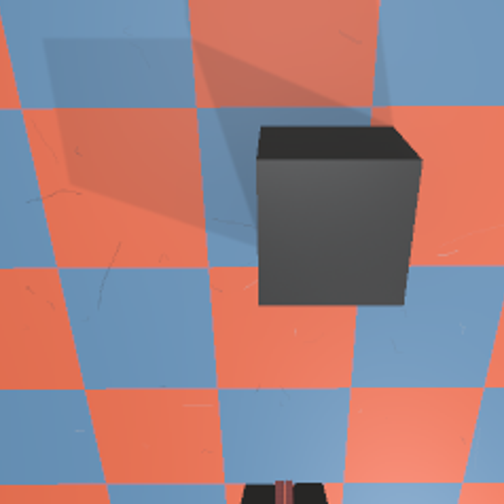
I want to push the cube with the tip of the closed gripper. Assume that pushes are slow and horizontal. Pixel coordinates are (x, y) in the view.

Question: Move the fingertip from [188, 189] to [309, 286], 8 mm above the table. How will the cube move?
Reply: It slides, and turns counterclockwise by about 35° (seen from above).
